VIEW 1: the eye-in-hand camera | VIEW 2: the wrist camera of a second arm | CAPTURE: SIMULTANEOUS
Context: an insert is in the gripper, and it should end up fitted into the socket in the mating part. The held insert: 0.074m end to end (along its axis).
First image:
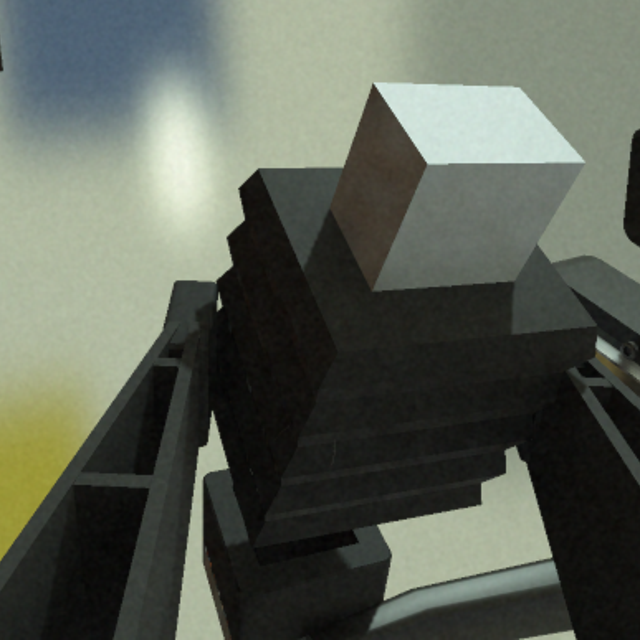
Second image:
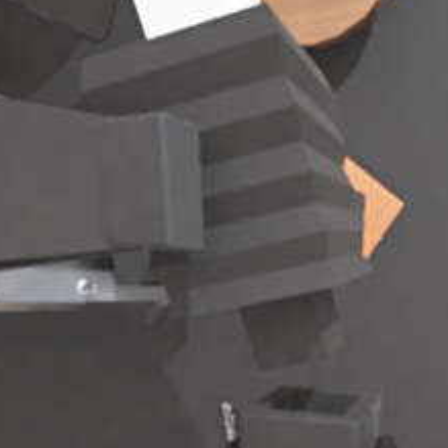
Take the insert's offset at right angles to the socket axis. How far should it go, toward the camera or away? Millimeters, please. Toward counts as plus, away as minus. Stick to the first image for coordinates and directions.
-1 mm
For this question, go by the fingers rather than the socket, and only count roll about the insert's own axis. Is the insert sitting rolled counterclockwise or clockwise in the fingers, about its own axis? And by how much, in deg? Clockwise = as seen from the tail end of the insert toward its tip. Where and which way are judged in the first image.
counterclockwise, 18.6°
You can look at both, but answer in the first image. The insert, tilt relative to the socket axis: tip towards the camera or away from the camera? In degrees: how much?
away, 10.5°
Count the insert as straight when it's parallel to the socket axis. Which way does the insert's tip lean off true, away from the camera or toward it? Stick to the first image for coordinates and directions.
Away
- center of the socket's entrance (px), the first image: [293, 513]
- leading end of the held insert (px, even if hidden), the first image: [311, 476]
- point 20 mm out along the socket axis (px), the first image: [301, 431]
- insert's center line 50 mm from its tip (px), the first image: [406, 273]
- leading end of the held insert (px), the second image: [304, 355]
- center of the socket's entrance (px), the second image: [315, 401]
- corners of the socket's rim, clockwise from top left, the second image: [264, 408], [292, 390], [360, 395], [344, 415]
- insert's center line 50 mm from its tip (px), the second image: [231, 102]
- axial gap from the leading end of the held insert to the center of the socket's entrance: 11 mm
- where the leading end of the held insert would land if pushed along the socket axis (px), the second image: [304, 403]
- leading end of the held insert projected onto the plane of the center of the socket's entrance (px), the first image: [307, 520]
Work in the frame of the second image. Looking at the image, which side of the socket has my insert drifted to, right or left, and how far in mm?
Left, 3 mm
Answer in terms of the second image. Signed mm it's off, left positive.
3 mm
